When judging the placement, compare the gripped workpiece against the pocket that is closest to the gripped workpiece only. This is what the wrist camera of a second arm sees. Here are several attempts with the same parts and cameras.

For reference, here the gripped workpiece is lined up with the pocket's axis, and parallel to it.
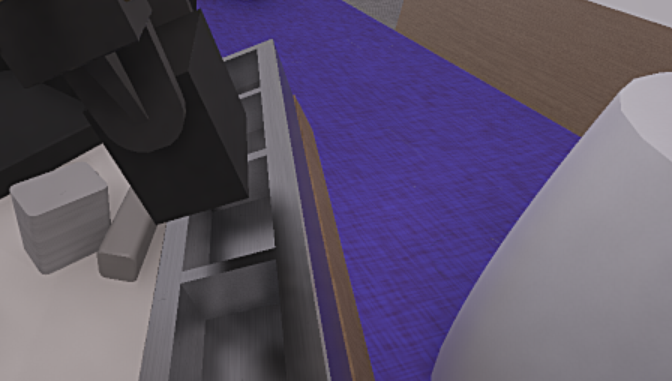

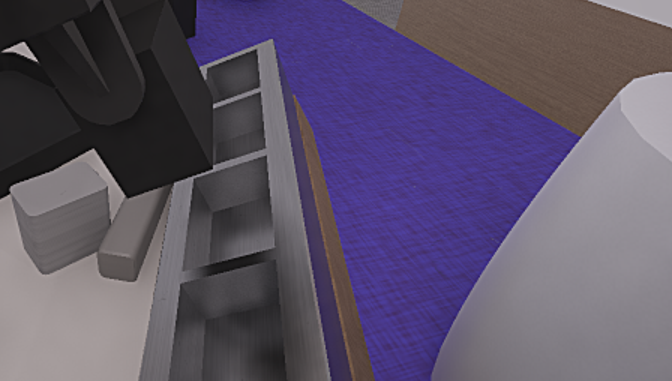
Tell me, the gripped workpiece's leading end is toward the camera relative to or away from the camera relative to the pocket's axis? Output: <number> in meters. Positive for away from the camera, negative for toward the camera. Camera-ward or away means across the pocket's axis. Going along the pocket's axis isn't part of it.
0.0140

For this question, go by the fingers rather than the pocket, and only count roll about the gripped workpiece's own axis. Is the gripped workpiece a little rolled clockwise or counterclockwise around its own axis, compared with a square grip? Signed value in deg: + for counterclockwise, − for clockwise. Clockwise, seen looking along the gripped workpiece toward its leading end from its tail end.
2
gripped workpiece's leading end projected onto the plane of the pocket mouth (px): (203, 195)

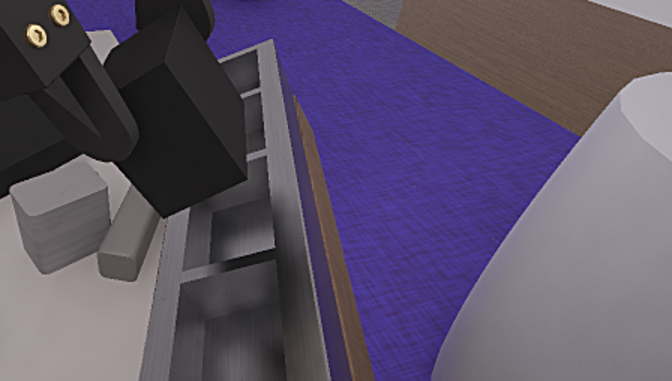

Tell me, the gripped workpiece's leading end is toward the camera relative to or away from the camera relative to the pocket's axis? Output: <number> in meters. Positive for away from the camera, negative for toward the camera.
0.0029

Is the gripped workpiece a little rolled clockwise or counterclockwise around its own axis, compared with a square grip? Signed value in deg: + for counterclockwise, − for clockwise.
21
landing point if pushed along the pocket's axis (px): (230, 201)
